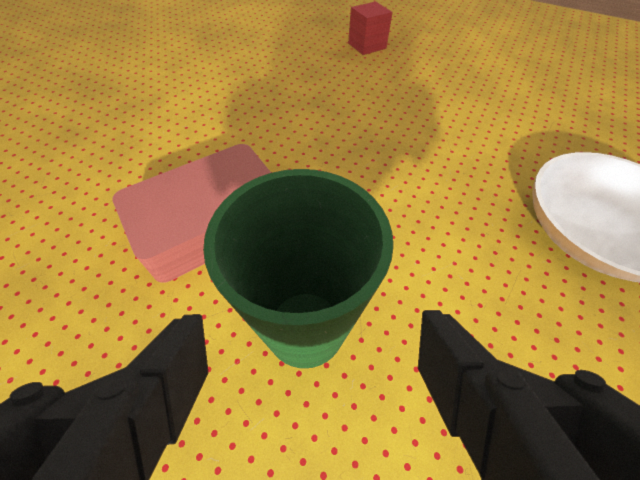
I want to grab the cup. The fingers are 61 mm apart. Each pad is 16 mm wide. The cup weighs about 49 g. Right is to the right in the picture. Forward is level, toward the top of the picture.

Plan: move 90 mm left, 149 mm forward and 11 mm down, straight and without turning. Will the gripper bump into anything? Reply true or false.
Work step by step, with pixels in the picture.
Path of the gripper's tip: [313, 342] to [158, 86]
Height above the table: 84 mm to 73 mm
After 18 mm, a finger hits the cup at [384, 272].
Answer: true

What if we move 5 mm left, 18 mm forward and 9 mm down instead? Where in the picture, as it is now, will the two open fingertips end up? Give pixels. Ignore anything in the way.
[208, 300] and [388, 297]

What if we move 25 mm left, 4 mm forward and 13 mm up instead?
[95, 314] and [333, 310]
